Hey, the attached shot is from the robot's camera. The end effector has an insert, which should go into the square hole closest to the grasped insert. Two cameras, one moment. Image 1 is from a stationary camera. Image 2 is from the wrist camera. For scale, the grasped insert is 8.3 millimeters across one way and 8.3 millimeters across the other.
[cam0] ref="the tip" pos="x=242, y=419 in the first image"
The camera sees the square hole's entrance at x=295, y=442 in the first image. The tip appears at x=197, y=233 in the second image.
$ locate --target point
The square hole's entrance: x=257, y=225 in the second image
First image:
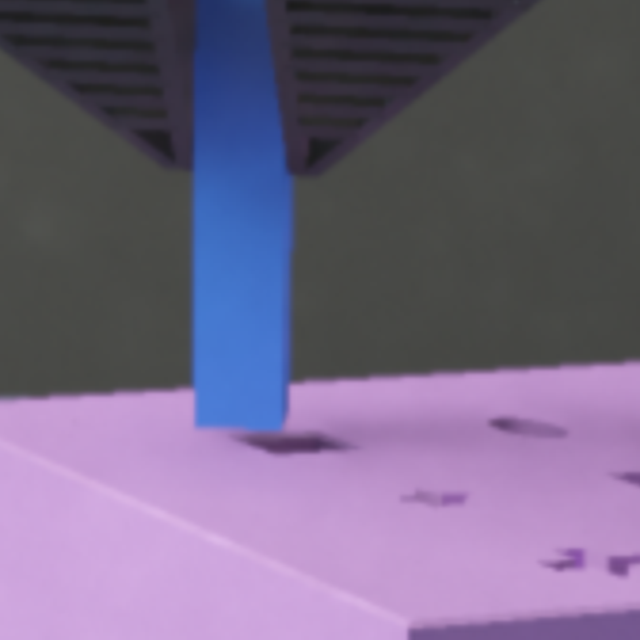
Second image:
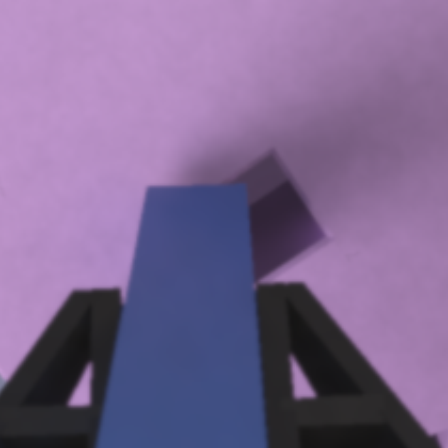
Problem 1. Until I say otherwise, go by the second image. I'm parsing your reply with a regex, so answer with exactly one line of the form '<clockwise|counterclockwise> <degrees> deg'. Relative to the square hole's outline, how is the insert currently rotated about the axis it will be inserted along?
clockwise 33 deg
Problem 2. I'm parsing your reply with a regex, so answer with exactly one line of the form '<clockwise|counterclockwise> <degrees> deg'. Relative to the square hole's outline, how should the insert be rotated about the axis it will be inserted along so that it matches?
counterclockwise 33 deg
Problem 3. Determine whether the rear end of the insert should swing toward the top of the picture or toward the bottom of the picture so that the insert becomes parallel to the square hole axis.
Up
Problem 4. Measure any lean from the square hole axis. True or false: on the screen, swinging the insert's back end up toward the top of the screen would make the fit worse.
False
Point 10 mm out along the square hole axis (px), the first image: x=299, y=338
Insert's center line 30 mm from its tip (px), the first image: x=243, y=107
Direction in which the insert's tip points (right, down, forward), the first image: [0.01, 0.98, 0.18]
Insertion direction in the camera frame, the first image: [-0.02, 0.99, 0.15]
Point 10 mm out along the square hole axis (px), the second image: x=264, y=257
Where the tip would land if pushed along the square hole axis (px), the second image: x=197, y=227
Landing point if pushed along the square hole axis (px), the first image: x=241, y=440
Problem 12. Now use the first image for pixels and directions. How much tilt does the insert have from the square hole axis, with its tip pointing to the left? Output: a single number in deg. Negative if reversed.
-2
